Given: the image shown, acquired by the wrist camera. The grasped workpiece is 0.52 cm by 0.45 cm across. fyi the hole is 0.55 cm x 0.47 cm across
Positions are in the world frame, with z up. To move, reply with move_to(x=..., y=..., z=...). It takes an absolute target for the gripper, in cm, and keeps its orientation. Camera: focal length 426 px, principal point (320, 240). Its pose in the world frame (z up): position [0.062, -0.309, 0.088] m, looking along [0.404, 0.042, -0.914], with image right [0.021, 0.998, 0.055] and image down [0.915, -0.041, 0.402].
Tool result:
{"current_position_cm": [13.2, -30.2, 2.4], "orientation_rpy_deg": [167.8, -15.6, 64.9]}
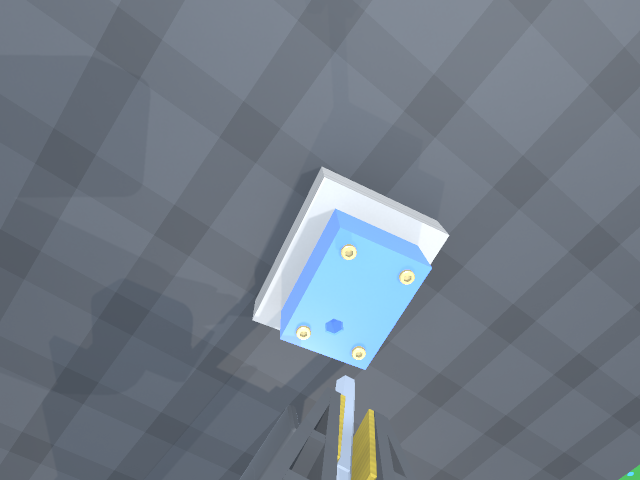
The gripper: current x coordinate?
13.2 cm
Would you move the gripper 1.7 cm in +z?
move_to(x=13.2, y=-30.2, z=4.1)
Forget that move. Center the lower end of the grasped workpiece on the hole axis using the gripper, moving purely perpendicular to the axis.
move_to(x=13.2, y=-30.3, z=2.4)
